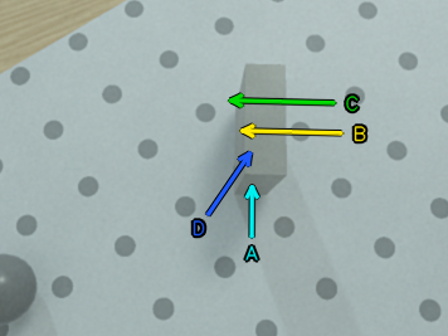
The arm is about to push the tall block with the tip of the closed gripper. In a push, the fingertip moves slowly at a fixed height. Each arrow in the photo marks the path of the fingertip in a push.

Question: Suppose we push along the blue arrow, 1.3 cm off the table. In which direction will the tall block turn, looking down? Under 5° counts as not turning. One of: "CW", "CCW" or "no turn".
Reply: CCW
